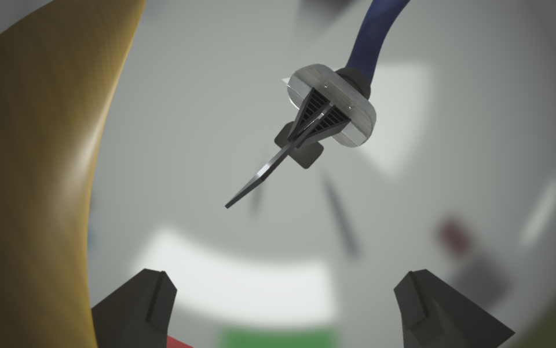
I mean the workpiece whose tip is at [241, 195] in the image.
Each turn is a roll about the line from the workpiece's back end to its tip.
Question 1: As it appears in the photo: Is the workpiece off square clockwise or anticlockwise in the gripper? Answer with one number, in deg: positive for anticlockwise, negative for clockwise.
-9
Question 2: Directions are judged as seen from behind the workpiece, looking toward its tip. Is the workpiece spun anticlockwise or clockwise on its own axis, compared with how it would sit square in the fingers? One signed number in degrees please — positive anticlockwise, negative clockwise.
9
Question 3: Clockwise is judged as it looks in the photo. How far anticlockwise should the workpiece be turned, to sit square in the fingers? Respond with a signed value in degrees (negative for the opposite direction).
9
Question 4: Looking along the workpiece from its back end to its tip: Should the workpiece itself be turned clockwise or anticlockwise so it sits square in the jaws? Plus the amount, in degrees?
clockwise, 9°
